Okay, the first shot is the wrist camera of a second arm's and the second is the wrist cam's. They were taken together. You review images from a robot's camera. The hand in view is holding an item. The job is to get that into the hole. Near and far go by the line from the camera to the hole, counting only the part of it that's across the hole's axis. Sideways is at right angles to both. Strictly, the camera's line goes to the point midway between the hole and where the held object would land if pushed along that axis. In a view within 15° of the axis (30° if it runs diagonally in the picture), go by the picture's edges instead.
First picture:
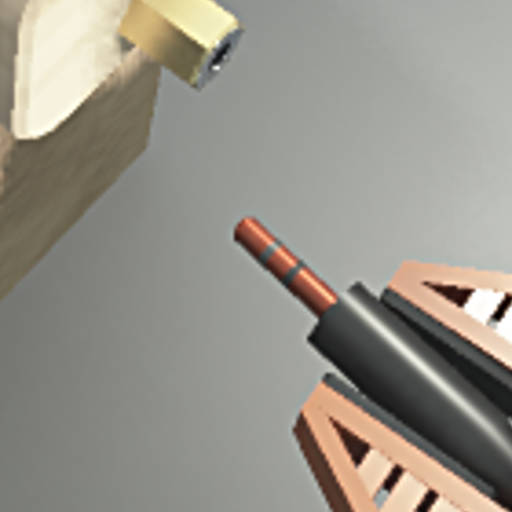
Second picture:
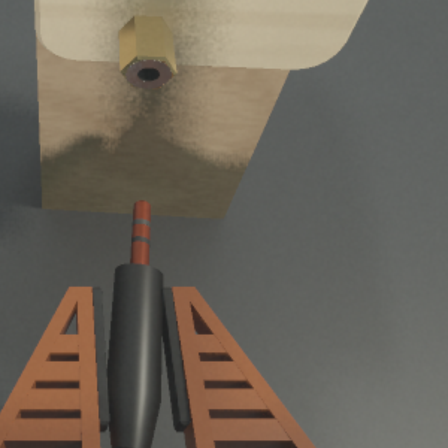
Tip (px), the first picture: (240, 225)
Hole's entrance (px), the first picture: (219, 56)
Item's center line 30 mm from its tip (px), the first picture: (449, 419)
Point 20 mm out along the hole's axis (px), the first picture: (382, 177)
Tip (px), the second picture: (142, 203)
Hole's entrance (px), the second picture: (148, 74)
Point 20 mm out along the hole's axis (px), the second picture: (156, 182)
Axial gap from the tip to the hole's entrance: 6 mm
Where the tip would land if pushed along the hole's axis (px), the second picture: (140, 174)
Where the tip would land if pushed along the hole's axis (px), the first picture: (196, 190)
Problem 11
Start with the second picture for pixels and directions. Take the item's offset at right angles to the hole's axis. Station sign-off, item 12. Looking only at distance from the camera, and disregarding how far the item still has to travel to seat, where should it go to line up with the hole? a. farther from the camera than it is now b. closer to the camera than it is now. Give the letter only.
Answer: b
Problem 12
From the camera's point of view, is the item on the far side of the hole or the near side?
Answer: The far side
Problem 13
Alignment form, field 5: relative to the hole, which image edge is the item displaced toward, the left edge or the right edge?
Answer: Left edge
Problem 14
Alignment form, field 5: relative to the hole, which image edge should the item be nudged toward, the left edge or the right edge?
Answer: Right edge
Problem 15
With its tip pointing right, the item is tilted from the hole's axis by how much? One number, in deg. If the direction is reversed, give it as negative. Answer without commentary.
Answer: 5.4
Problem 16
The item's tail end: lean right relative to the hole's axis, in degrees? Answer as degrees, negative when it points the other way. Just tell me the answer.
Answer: -5.4
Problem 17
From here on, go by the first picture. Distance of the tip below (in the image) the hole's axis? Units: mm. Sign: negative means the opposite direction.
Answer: 13
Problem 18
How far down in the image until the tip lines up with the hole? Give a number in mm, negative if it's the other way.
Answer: -13
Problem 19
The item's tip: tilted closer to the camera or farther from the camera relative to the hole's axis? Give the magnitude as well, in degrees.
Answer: Farther, 2.5°
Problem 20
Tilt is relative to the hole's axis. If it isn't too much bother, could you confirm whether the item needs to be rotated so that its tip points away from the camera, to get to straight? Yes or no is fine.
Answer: No
